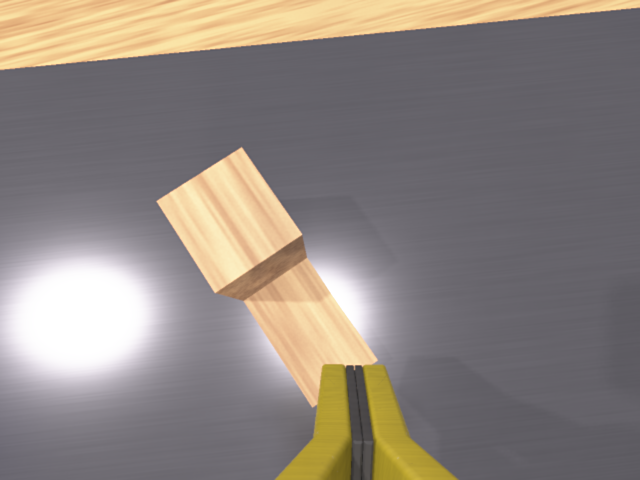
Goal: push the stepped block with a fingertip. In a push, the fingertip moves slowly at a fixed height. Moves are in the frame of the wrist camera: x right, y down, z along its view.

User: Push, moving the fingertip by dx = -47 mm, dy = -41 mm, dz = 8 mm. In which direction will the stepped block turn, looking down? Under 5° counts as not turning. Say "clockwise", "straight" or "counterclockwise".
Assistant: clockwise
